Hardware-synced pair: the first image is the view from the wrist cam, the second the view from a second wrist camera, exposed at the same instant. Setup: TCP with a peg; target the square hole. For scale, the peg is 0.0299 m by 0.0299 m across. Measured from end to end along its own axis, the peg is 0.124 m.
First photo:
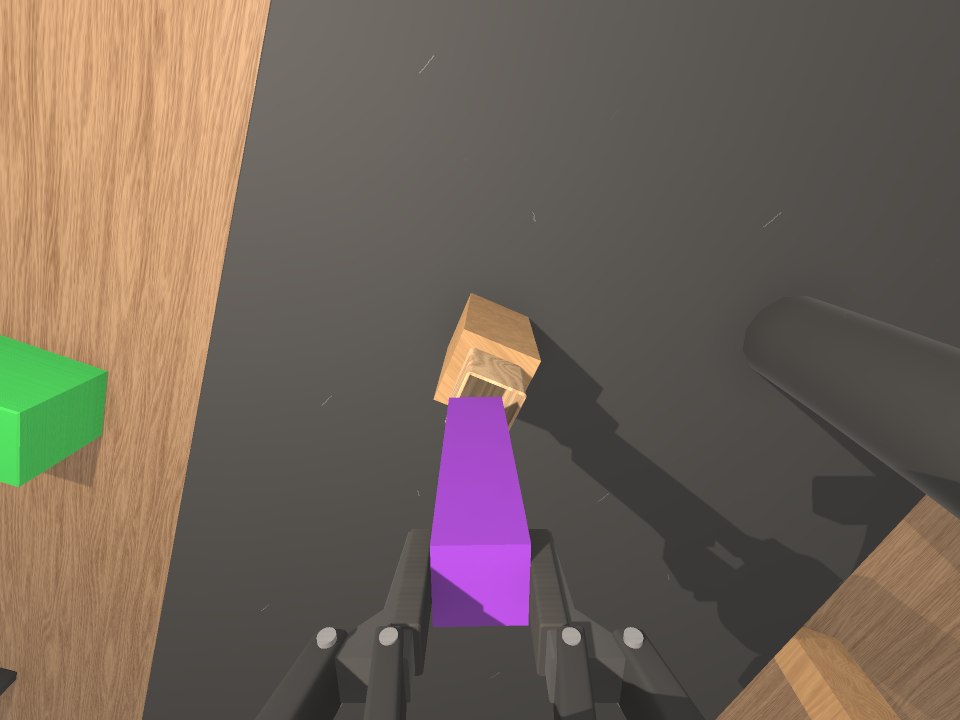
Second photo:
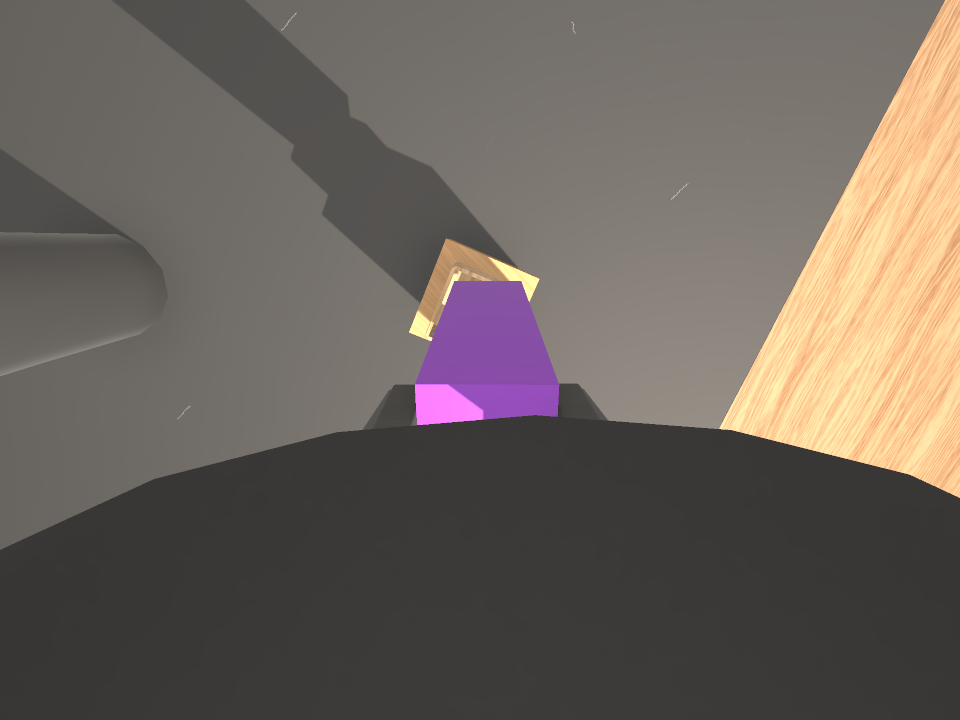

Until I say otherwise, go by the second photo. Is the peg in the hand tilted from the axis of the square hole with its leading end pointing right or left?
Right
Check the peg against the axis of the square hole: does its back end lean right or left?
Left
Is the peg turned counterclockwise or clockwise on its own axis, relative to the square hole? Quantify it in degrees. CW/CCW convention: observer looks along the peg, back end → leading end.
23° counterclockwise
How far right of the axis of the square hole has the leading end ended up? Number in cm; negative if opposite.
0.55
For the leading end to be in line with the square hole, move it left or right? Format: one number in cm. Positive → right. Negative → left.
-0.55
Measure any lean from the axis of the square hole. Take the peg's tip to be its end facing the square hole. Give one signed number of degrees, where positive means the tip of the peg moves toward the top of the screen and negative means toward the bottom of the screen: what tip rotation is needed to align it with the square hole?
-5
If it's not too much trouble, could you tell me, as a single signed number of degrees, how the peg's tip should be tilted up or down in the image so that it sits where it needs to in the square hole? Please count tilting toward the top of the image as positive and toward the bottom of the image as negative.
-5°
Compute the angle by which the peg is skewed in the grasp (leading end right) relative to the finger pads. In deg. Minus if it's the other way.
1
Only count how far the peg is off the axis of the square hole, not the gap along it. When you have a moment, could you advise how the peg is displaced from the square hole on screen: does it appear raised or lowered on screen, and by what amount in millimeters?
Raised, 3.0 mm
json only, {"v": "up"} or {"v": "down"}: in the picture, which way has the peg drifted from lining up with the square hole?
{"v": "up"}
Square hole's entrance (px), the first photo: (485, 409)
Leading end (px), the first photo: (475, 421)
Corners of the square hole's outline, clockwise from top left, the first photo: (469, 374), (523, 396), (500, 442), (448, 422)
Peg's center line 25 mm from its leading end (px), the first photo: (476, 441)
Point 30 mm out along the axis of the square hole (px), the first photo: (484, 436)
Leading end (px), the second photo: (487, 313)
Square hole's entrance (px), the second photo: (475, 317)
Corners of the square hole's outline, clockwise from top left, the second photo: (455, 269), (522, 297), (493, 362), (428, 336)
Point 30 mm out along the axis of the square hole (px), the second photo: (476, 328)
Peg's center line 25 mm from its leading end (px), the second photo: (487, 328)
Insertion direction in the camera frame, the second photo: [-0.03, -0.23, 0.97]
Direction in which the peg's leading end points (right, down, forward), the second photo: [0.02, -0.32, 0.95]
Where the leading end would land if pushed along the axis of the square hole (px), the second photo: (486, 310)
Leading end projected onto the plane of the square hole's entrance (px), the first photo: (476, 414)
